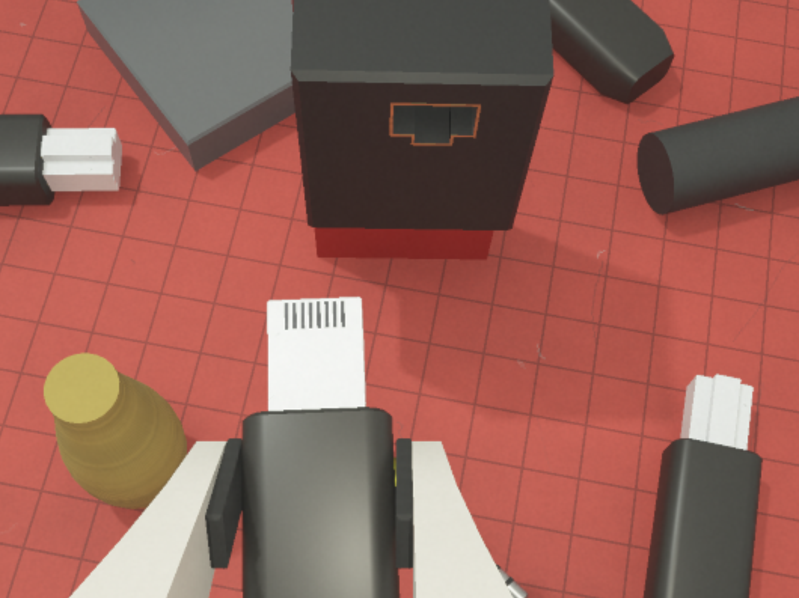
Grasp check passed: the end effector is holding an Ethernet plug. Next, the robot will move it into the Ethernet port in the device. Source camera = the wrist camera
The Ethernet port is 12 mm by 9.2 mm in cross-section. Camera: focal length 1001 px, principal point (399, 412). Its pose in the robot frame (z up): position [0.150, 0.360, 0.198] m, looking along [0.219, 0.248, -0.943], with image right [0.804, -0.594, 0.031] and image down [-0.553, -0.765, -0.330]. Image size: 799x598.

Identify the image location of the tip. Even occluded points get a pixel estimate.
(316, 307)
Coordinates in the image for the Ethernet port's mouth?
(434, 120)
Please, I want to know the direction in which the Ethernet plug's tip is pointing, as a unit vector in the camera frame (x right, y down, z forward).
[-0.04, -0.96, 0.26]
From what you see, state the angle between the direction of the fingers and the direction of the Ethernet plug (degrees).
46°
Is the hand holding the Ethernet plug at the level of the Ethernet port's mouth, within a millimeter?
no
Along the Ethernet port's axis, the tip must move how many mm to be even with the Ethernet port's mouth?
33.2 mm
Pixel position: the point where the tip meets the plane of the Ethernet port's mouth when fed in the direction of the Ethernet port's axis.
(323, 89)
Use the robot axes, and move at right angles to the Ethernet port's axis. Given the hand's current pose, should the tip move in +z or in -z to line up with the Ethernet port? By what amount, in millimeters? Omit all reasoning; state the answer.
-z, 6.5 mm
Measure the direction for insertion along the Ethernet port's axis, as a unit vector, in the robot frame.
[0.59, 0.80, 0.00]
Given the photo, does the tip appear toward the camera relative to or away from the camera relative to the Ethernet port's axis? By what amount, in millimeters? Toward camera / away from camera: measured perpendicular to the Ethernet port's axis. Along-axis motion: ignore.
toward, 6.6 mm
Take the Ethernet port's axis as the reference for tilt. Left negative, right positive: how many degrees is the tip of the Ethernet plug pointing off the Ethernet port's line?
-3°
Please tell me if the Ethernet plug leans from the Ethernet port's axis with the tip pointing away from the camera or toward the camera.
toward
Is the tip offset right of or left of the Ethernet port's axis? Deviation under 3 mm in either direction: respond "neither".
left
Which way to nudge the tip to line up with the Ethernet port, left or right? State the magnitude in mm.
right, 15.8 mm
